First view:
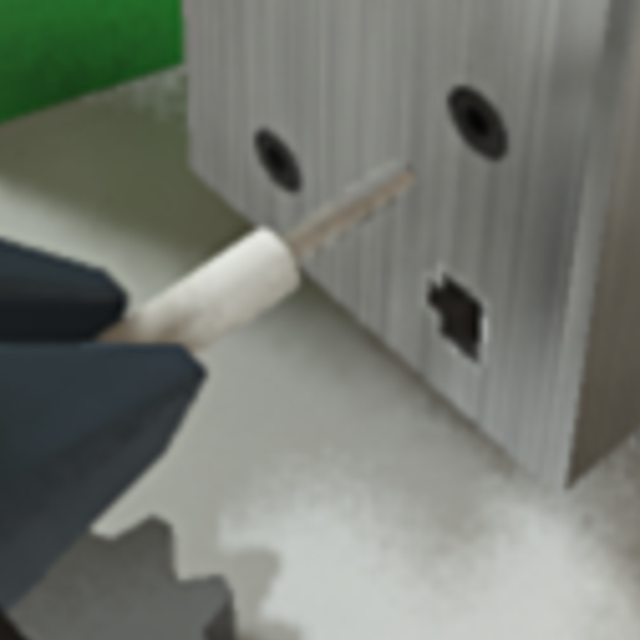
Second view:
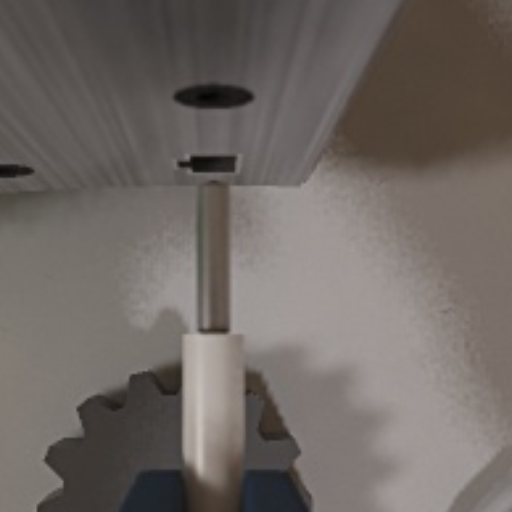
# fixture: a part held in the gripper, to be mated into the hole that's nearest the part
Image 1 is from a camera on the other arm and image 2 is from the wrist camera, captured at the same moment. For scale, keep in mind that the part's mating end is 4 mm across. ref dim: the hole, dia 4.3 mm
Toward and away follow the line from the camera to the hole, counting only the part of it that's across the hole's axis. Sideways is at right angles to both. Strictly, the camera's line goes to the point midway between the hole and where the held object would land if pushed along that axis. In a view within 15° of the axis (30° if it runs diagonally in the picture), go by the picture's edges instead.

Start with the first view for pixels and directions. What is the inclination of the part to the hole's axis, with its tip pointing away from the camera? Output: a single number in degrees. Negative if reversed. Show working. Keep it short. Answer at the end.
Tip at (406, 171)
30 mm back along its center line: (183, 322)
If it were straight, that would be at (183, 322)
The difference has a component of 0.0 px away from the camera
At about 3.7 px/mm, that's 0.0 / 3.7 = 0.0 mm
Its rear end leans asin(0.0 / 30) = 0° that way
Answer: 0
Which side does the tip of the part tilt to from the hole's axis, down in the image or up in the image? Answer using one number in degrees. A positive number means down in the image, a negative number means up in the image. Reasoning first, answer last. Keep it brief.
Tip at (406, 171)
30 mm back along its center line: (183, 322)
If it were straight, that would be at (183, 322)
The difference has a component of 0.0 px down in the image
At about 10.06 px/mm, that's 0.0 / 10.06 = 0.0 mm
Its rear end leans asin(0.0 / 30) = 0° that way
Answer: 0
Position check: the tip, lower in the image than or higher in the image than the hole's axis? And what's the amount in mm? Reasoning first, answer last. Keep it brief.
Tip at (406, 171), hole at (478, 122)
Gap along the axis ≈ 10.9 mm
Pushed straight in, it lands at (478, 122)
Its miss has a component of 0.1 px up in the image
Scale that way ≈ 8.99 px/mm
Offset = 0.1 / 8.99 = 0.0 mm
Answer: 0.0 mm
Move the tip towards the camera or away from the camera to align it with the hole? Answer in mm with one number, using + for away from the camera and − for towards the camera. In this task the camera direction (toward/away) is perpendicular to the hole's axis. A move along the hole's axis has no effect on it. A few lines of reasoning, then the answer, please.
The first view: tip at (406, 171), hole at (478, 122)
The second view: tip at (213, 183), hole at (213, 97)
Let g be the gap along the axis, d the offset away from the first view's camera, and s the offset downward in the first view
s ≈ 0.0 mm
In the first view it looks 9.4 mm out along the axis: 0.86 g + 0.51 d = 9.4
In the second view it looks 0.0 mm across the axis (right is positive): -0.53 d + 0.85 s = 0.0
Solving: g = 10.9 mm, d = 0.0 mm
Answer: 0.0
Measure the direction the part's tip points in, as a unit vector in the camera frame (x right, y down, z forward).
[0.69, -0.41, 0.59]
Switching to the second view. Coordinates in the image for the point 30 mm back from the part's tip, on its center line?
(213, 437)
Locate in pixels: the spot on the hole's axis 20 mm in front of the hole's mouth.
(213, 259)
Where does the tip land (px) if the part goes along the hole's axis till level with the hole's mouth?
(213, 97)
